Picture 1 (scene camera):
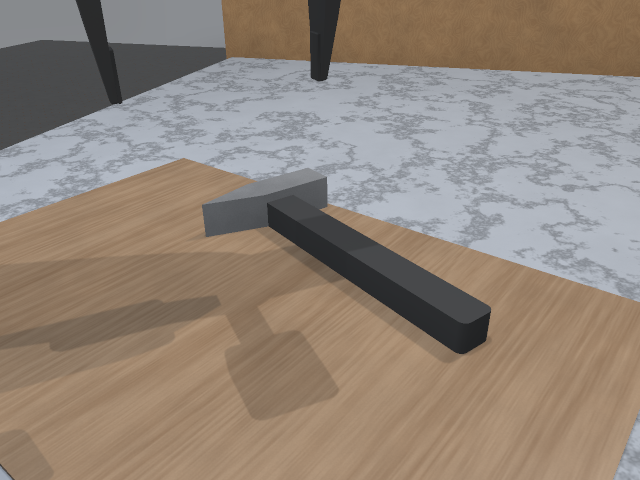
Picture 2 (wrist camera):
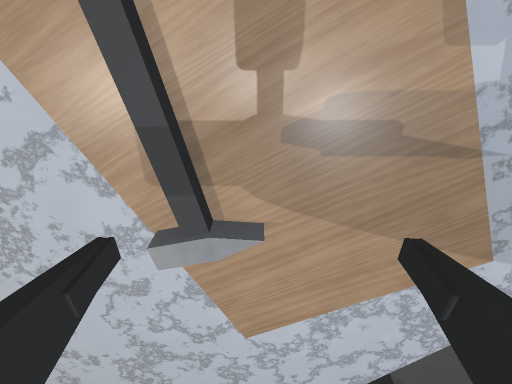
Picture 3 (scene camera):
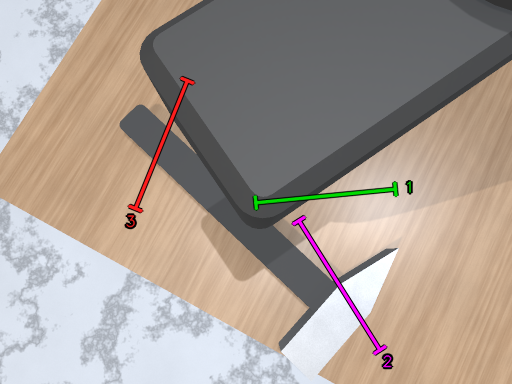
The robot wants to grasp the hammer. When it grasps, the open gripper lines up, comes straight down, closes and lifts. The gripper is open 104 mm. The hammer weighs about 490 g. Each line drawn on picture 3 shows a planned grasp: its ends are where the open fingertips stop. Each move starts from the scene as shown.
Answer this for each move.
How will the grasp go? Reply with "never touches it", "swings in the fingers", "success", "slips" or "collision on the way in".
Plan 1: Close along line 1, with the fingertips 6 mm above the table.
collision on the way in
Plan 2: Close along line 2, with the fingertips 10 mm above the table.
success
